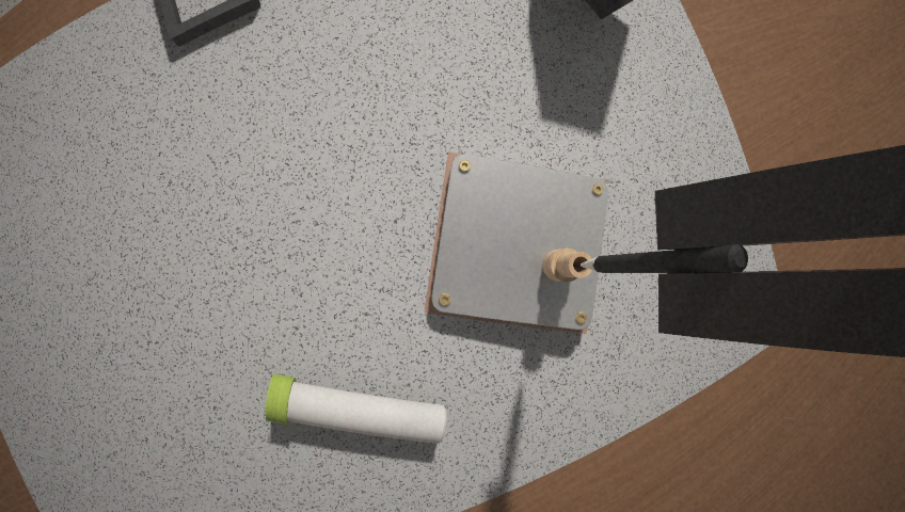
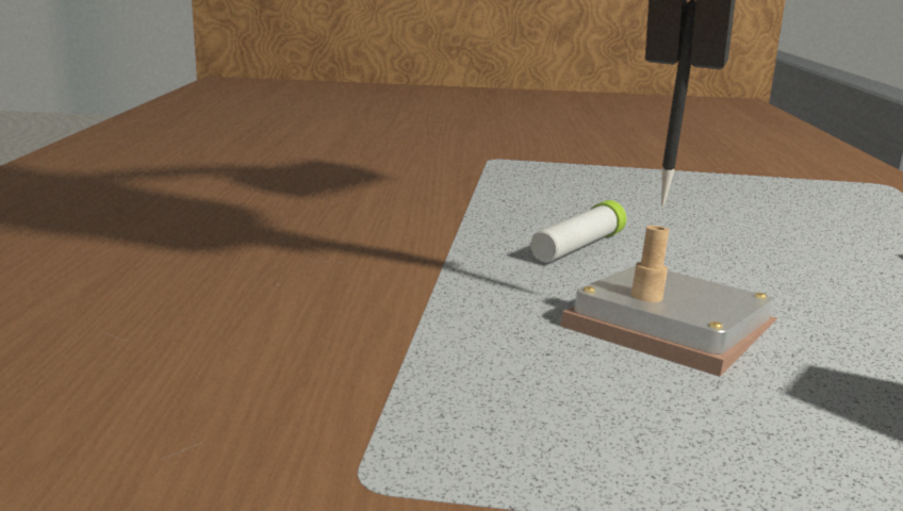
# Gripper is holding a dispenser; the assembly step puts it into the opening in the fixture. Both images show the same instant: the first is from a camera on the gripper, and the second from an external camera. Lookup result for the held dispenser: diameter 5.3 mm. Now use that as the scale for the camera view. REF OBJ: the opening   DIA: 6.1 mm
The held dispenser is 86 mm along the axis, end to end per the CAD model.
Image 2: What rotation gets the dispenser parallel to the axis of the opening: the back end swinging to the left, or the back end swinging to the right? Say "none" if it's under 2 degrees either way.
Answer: none
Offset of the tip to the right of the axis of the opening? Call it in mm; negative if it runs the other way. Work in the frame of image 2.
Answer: 0.5
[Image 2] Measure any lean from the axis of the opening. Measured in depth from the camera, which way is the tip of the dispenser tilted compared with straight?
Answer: Away from the camera
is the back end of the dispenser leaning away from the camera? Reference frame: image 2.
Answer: no
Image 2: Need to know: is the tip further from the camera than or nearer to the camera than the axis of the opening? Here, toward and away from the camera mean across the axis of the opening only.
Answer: Further
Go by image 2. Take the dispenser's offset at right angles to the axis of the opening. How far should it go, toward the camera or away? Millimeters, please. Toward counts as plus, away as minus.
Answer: +2.8 mm
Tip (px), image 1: [581, 265]
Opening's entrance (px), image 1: [580, 264]
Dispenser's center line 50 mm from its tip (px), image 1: [652, 262]
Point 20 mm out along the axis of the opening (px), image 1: [599, 264]
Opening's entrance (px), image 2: [657, 228]
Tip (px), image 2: [662, 205]
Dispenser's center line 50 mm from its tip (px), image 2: [680, 89]
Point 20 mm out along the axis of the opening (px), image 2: [665, 182]
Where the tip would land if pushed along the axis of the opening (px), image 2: [659, 227]
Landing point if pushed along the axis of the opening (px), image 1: [573, 265]
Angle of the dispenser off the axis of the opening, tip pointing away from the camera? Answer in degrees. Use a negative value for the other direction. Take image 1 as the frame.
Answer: -3
